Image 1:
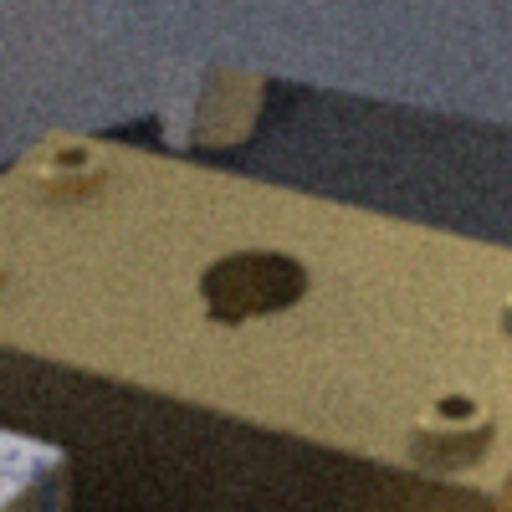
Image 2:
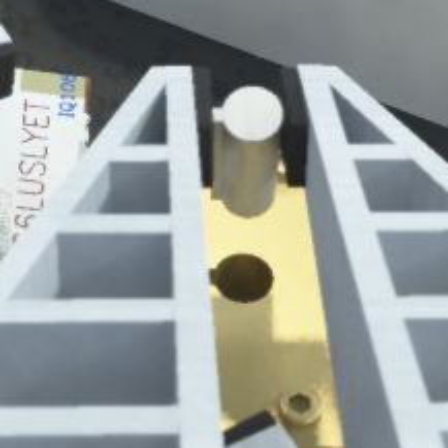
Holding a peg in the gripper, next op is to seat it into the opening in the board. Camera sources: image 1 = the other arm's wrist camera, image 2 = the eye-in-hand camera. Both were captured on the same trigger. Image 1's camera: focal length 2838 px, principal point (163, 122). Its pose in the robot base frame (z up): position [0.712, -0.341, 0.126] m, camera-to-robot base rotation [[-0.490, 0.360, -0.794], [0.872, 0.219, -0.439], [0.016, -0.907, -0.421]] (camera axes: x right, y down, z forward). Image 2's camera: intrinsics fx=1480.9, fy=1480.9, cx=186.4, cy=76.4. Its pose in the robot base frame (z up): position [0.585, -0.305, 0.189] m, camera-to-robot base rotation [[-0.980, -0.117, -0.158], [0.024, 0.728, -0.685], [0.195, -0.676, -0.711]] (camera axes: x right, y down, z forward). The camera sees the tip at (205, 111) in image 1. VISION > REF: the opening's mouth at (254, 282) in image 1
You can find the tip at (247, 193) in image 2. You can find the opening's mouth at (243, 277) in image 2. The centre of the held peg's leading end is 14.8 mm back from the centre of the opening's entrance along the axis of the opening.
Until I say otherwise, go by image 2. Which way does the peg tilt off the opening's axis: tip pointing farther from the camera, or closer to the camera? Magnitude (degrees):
farther, 16 degrees
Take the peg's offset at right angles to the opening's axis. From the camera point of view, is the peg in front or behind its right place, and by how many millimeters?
Behind, 3.2 mm
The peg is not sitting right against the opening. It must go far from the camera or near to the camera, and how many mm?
Near to the camera, by 3.2 mm.
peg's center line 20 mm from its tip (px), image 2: (251, 129)
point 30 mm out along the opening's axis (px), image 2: (254, 136)
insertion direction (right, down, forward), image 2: [-0.02, 0.69, 0.73]
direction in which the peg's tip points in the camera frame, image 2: [0.01, 0.46, 0.89]
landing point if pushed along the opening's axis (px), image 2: (242, 259)
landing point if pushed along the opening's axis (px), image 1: (218, 272)
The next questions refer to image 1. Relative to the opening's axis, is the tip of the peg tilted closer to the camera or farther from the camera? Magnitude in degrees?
farther, 10 degrees
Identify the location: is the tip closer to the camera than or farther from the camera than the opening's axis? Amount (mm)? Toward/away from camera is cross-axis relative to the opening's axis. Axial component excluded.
farther, 1.7 mm
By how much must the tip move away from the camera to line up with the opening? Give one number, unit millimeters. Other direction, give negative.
-1.7
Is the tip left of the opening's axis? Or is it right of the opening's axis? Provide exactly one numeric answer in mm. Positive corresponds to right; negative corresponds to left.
-2.7
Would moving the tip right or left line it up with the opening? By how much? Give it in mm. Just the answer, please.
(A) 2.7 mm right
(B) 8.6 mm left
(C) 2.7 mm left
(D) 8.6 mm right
A
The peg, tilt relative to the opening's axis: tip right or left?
left
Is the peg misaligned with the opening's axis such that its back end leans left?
no
